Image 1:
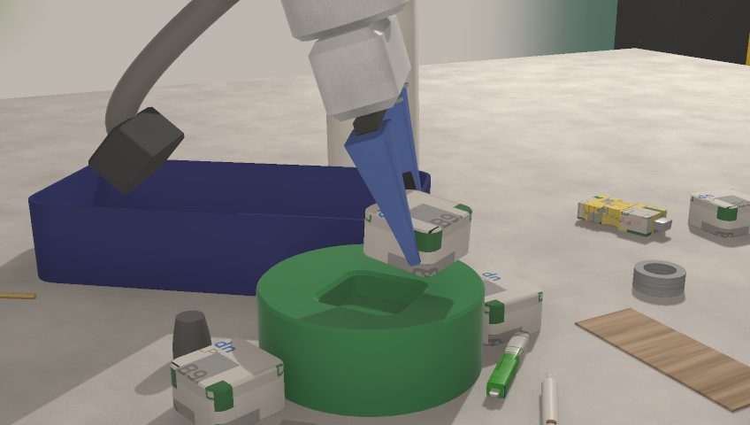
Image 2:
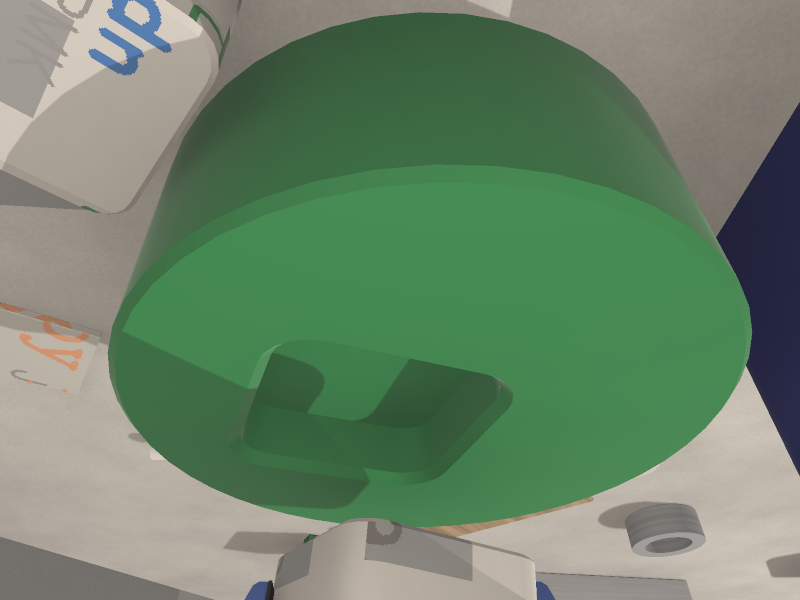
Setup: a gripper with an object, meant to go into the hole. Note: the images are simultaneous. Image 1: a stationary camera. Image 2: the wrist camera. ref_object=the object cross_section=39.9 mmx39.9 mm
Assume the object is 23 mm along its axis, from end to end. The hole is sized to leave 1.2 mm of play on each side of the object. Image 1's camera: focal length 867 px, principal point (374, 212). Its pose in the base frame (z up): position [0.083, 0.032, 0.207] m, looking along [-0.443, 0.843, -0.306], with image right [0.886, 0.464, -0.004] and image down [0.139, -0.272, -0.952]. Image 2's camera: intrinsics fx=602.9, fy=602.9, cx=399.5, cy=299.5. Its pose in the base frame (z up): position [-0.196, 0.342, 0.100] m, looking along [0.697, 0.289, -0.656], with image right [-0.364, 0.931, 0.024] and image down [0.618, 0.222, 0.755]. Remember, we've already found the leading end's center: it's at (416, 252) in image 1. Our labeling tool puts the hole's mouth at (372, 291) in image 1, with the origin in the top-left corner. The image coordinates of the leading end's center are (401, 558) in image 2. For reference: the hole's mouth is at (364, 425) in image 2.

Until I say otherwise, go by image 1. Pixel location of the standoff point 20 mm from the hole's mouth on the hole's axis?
(372, 252)

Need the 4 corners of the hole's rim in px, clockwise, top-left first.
(311, 298), (355, 269), (430, 284), (391, 315)

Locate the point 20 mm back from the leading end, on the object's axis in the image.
(419, 214)

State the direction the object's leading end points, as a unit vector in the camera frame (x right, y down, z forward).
[-0.05, 0.92, 0.39]

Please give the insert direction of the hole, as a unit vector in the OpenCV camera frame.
[0.00, 0.95, 0.31]

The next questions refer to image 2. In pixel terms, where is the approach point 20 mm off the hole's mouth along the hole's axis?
(362, 531)

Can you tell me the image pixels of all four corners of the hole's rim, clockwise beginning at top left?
(279, 339), (517, 388), (423, 485), (232, 457)

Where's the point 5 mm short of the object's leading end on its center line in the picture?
(399, 586)

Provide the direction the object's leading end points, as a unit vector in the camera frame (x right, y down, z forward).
[0.06, -0.79, 0.61]

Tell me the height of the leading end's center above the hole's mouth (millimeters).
18.1 mm

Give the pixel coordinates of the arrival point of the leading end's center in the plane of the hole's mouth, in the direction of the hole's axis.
(399, 472)

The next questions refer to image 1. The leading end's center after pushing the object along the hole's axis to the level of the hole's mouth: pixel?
(415, 287)

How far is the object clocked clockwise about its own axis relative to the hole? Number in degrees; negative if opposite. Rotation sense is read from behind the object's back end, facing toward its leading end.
+9

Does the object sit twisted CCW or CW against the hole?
It sits twisted 9° CW.

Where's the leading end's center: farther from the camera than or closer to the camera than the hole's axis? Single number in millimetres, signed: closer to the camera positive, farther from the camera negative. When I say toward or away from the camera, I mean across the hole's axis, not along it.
-4.8

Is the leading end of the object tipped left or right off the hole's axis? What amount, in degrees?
Left, 3°

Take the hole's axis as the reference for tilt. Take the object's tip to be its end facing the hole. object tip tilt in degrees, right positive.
-3

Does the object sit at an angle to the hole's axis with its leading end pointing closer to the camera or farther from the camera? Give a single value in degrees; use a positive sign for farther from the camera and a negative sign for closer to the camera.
+5

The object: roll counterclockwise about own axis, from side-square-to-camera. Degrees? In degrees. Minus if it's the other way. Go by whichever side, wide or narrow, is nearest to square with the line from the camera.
-33

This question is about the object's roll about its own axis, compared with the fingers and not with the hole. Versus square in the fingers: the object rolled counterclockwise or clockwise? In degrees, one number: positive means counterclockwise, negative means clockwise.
-30

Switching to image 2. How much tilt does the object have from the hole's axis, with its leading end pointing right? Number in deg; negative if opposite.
+5

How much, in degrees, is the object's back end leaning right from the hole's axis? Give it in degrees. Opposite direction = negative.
-5
